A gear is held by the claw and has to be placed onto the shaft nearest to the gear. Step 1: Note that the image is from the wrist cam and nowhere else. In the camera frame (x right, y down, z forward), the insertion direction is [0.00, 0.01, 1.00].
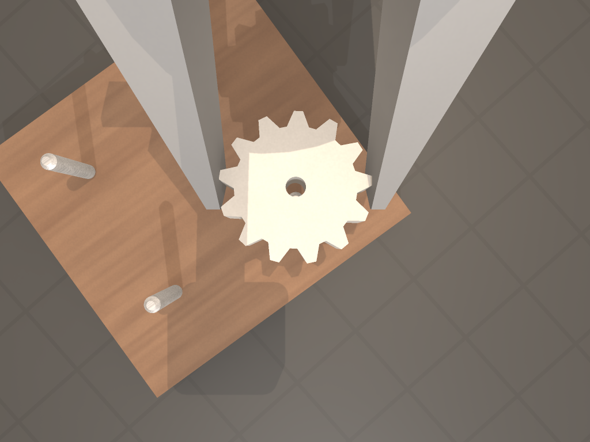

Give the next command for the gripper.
Tilt the gear's rear end 2° toward the bottom of the picture, pivoting on its lower end. Move the gear 2.4 mm toward the bottom of the picture. Then slide it straight on.
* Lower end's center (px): (295, 192)
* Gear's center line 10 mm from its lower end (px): (295, 187)
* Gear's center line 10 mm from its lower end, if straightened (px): (295, 189)
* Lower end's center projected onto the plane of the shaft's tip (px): (295, 192)
